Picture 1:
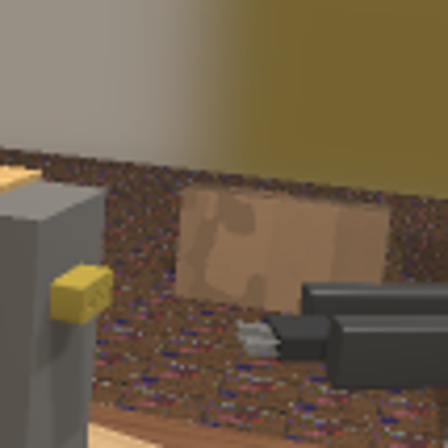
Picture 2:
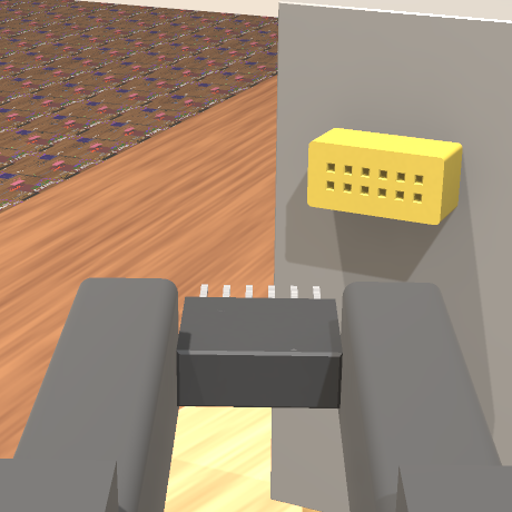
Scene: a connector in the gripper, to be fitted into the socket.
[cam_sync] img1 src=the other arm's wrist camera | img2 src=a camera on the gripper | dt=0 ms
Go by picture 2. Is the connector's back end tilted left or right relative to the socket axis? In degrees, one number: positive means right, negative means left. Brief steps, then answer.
Tip at [260, 298]
20 mm back along its center line: [259, 370]
If it were straight, that would be at [177, 363]
The difference has a component of 75.0 px right
At about 9.03 px/mm, that's 75.0 / 9.03 = 8.3 mm
Its back end leans asin(8.3 / 20) = 25° that way, so its tip points left
Answer: 25
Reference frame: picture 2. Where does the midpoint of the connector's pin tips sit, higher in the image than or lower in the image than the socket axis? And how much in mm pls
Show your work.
Tip at [260, 298], socket at [373, 182]
Gap along the axis ≈ 36.2 mm
Pushed straight in, it lands at [370, 212]
Its miss has a component of 29.7 px down in the image
Scale that way ≈ 7.07 px/mm
Offset = 29.7 / 7.07 = 4.2 mm
Answer: lower, 4.2 mm
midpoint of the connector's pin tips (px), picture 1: [241, 338]
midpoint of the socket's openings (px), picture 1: [98, 296]
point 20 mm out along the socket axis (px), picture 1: [177, 310]
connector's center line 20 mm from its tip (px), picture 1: [323, 339]
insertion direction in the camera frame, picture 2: [0.42, -0.40, 0.82]
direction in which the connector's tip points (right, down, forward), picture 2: [0.00, -0.43, 0.90]
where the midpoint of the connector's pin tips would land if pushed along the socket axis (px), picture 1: [96, 313]
